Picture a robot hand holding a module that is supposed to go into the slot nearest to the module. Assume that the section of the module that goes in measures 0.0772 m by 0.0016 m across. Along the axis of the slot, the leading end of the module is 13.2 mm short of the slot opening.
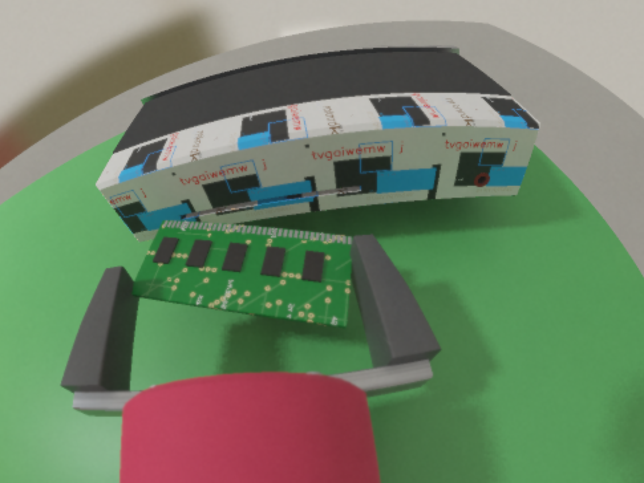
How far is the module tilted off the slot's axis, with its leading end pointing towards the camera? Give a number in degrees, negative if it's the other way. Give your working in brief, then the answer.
Leading end at [252, 226]
30 mm back along its center line: [232, 292]
If it were straight, that would be at [248, 292]
The difference has a component of 2.5 px further from the camera
At about 1.59 px/mm, that's 2.5 / 1.59 = 1.6 mm
Its rear end leans asin(1.6 / 30) = 3° that way, so its leading end points nearer to the camera
Answer: +3
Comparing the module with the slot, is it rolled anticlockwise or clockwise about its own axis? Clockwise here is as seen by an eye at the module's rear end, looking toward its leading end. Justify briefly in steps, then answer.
Across its leading end, its midline runs from [167, 221] to [348, 237]
Matched to the slot, that would run from [172, 229] to [348, 227]
So it's rolled about 9° clockwise
Answer: Clockwise
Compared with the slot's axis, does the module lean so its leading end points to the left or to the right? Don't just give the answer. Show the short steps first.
Leading end at [252, 226]
30 mm back along its center line: [232, 292]
If it were straight, that would be at [248, 292]
The difference has a component of 16.3 px to the left
At about 2.98 px/mm, that's 16.3 / 2.98 = 5.5 mm
Its rear end leans asin(5.5 / 30) = 11° that way, so its leading end points to the right
Answer: Right
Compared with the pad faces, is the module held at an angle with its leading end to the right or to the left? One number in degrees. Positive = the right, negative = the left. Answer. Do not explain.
+17
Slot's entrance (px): [266, 201]
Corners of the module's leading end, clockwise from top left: [166, 219], [348, 235], [347, 238], [168, 222]
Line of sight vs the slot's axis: 41°
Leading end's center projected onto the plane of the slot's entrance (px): [253, 204]
